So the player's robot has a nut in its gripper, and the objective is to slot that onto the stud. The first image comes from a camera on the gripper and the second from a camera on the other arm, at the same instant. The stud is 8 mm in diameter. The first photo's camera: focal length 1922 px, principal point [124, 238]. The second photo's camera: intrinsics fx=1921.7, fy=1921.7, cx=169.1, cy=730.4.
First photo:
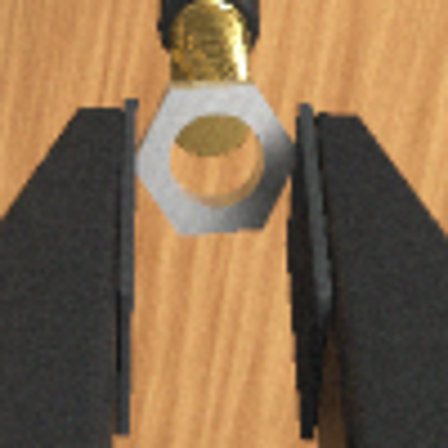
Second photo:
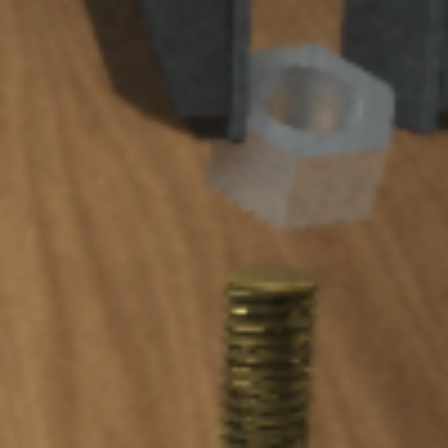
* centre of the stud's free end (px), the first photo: [209, 126]
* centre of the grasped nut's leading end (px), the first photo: [212, 150]
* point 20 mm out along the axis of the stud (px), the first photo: [210, 260]
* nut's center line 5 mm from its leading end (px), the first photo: [215, 158]
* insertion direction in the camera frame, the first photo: [0.03, -0.63, 0.78]
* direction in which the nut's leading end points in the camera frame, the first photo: [-0.01, -0.17, 0.98]
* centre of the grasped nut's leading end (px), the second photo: [290, 174]
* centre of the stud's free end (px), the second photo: [271, 273]
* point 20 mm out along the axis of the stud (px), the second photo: [283, 8]
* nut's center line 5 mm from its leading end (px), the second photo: [304, 119]
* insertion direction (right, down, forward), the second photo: [-0.02, 0.91, 0.41]
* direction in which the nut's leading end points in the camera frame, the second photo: [-0.15, 0.60, 0.79]
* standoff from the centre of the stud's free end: 8 mm
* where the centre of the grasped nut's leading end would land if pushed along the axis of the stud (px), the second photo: [285, 281]
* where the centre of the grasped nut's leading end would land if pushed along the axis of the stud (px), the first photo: [211, 99]

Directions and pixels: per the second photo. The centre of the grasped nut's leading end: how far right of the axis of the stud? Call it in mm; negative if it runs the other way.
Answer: +1

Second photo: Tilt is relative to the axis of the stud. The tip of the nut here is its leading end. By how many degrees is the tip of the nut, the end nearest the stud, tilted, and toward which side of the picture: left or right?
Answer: 9.2° to the left

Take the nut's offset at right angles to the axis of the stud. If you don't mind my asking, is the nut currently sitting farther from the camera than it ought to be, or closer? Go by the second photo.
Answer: closer

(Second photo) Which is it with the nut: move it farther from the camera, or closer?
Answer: Move it farther from the camera, 3 mm.

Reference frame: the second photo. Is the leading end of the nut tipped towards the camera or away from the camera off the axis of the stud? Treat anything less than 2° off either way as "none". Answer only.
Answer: away

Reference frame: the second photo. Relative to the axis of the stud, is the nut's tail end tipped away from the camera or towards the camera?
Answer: towards

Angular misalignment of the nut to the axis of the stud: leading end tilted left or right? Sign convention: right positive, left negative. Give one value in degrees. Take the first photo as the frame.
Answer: -3.2

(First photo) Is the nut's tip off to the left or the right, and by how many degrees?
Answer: The left, 3.2°

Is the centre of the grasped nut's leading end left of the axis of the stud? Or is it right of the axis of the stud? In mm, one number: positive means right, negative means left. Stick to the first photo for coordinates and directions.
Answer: 0

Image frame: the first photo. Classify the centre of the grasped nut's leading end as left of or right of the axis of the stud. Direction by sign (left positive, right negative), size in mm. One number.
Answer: 0

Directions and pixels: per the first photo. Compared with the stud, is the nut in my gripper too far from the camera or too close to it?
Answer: It's too close to the camera.

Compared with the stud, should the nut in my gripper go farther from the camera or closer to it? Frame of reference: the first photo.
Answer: It should go farther from the camera.

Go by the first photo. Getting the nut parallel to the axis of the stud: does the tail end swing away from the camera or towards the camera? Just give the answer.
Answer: away
